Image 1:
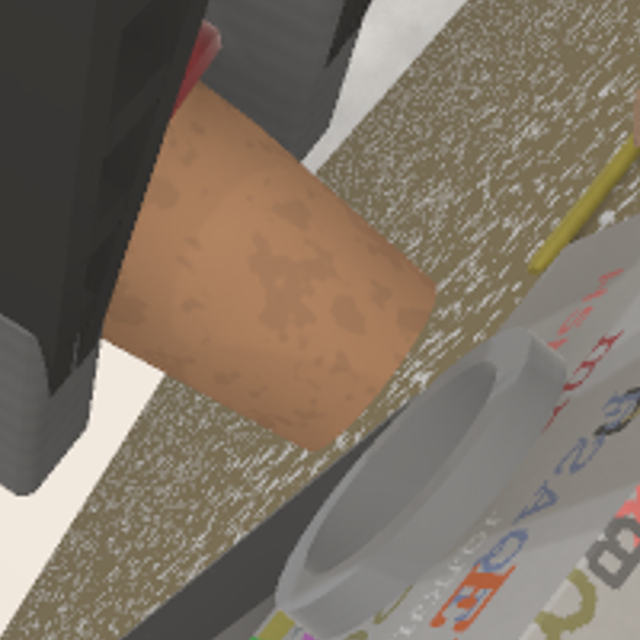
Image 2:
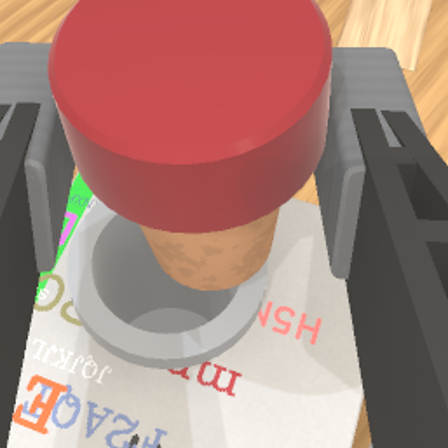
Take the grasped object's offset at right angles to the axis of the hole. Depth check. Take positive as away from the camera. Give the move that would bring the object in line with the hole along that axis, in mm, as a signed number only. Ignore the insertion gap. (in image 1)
-5.0

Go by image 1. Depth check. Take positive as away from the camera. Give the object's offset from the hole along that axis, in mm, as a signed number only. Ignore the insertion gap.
+5.0

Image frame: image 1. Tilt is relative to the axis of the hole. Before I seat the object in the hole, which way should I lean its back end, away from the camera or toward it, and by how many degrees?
Away from the camera, by 3 degrees.

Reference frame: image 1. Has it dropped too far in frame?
No

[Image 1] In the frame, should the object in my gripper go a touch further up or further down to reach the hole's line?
down

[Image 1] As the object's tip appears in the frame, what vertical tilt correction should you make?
Tip tilted down
